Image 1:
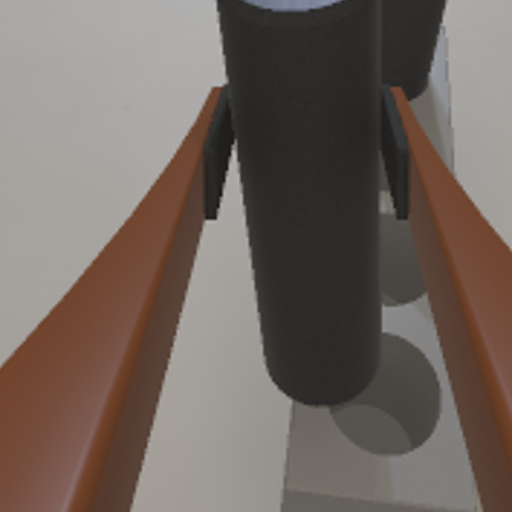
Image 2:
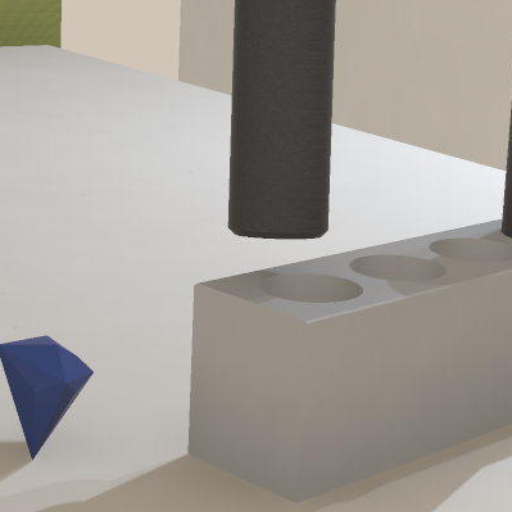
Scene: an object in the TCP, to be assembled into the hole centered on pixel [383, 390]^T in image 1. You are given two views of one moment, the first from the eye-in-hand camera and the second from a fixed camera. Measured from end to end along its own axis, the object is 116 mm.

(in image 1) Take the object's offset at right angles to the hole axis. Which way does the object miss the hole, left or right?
left
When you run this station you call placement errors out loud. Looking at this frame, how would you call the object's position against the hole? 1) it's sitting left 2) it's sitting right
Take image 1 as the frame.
1
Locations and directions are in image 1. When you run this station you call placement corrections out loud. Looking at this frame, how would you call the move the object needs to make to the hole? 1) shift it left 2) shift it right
2
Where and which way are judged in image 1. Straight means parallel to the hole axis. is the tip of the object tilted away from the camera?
no
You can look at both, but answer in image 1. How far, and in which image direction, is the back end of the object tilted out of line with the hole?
8° to the left
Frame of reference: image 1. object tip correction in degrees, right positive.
-8
